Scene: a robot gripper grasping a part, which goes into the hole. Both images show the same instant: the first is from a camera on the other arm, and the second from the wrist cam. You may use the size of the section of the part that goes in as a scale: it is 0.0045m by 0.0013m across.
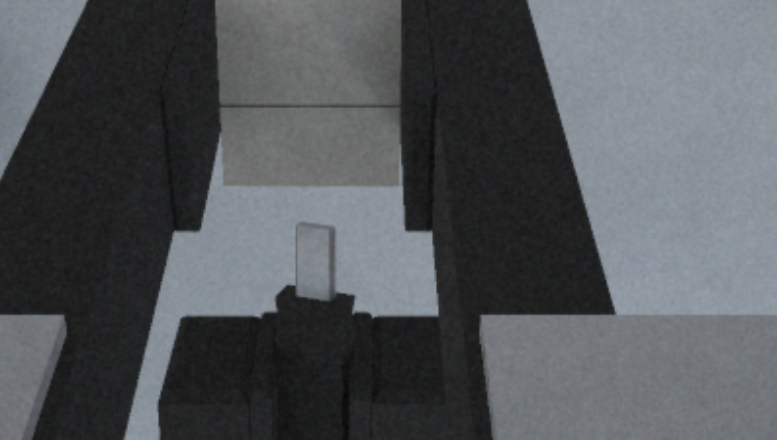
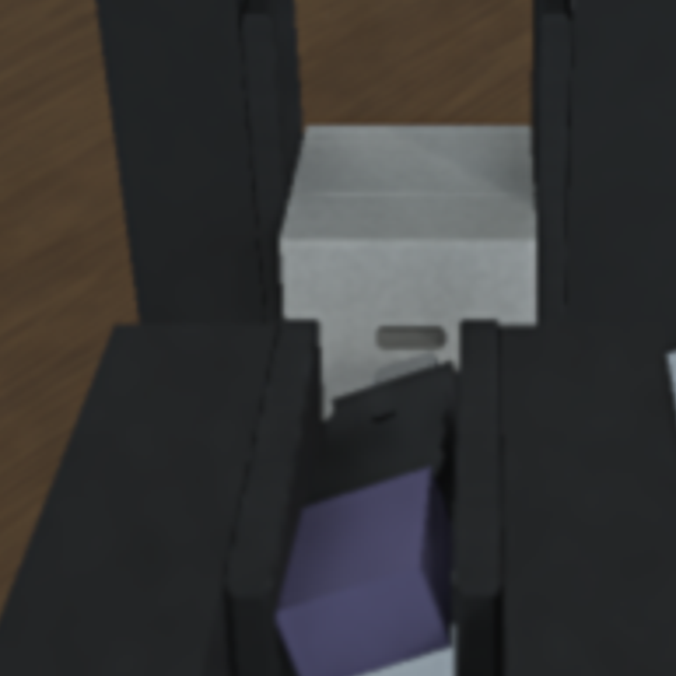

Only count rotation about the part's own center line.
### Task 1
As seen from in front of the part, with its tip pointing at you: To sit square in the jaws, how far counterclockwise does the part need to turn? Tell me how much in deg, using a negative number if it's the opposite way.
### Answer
19
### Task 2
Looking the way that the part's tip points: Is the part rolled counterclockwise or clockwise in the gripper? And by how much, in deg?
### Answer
counterclockwise, 19°
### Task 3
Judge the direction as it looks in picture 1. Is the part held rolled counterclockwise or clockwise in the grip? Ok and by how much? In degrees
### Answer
clockwise, 19°
